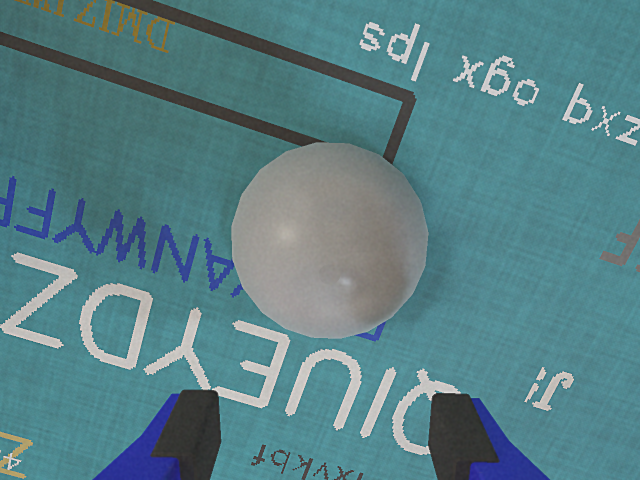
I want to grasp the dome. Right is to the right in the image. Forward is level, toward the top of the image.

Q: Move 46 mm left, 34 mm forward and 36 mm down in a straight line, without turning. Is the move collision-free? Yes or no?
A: No
